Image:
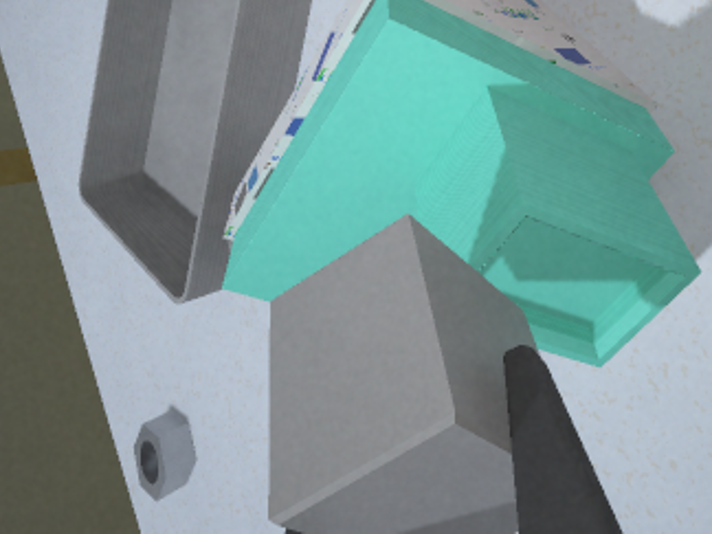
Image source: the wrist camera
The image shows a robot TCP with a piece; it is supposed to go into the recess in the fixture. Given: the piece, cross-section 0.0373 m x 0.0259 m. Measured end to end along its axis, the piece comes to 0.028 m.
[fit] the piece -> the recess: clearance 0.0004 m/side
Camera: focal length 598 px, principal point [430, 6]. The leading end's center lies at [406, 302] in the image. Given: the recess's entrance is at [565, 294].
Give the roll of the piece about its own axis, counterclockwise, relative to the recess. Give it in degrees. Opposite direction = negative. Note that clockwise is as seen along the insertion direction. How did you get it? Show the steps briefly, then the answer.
Across its leading end, its midline runs from [347, 338] to [467, 265]
Matched to the recess, that would run from [371, 346] to [444, 255]
So it's rolled about 26° clockwise
Answer: -26
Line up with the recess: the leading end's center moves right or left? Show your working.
Leading end at [406, 302], recess at [565, 294]
Gap along the axis ≈ 15.0 mm
Pushed straight in, it lands at [401, 231]
Its miss has a component of 146.8 px left
Scale that way ≈ 5.01 px/mm
Offset = 146.8 / 5.01 = 29.3 mm
Answer: right
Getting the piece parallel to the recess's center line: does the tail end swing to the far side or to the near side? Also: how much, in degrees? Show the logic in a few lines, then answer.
If it were straight, the piece would be seen about 54° from end-on
It's seen about 58° from end-on
Its tail end leans 58 - 54 = 4° to the far side, so its leading end points to the near side
Answer: 4° to the near side
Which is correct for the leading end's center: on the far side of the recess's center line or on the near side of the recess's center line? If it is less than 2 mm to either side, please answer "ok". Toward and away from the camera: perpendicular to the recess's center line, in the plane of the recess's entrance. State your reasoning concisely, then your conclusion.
Leading end at [406, 302], recess at [565, 294]
Gap along the axis ≈ 15.0 mm
Pushed straight in, it lands at [401, 231]
Its miss has a component of 95.3 px to the near side
Scale that way ≈ 3.39 px/mm
Offset = 95.3 / 3.39 = 28.1 mm
Answer: near side
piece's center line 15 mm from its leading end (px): [425, 397]
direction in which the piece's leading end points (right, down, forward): [-0.22, -0.51, 0.83]
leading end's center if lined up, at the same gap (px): [589, 364]
